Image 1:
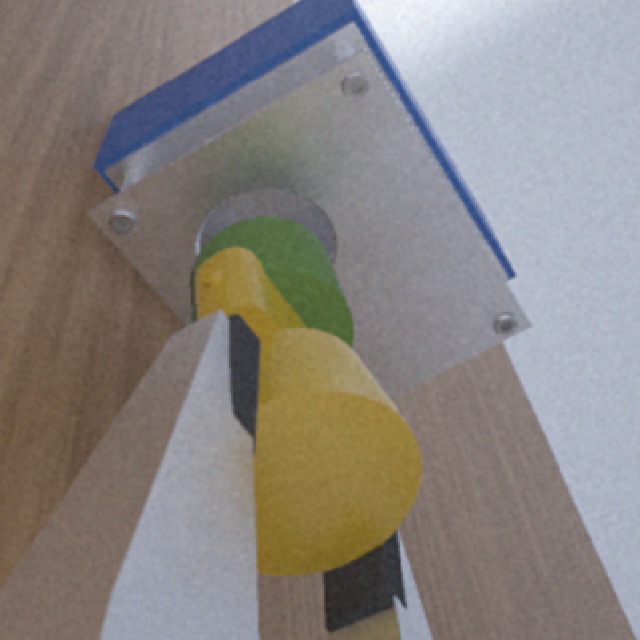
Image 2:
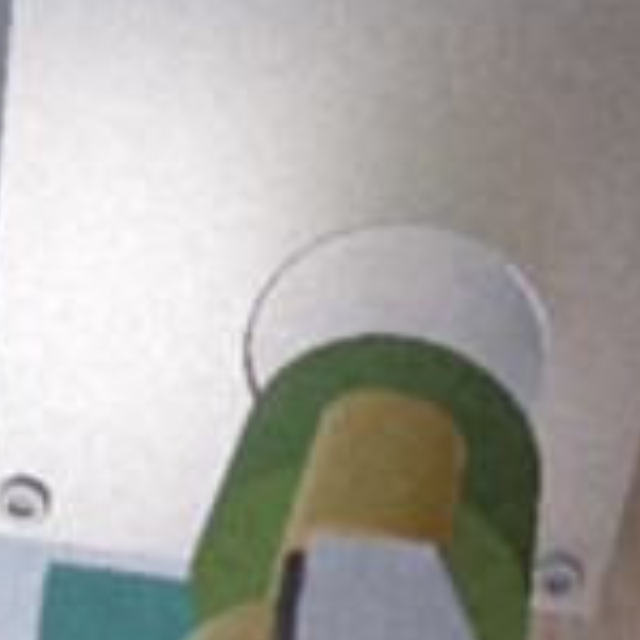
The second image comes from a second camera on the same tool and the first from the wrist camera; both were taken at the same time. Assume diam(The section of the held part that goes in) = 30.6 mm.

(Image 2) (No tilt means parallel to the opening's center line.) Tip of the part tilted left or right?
Right
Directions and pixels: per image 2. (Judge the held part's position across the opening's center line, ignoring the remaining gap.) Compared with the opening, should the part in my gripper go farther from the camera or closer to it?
It should go closer to the camera.
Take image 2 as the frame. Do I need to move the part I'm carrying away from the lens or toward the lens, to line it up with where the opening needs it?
I need to move it toward the lens.
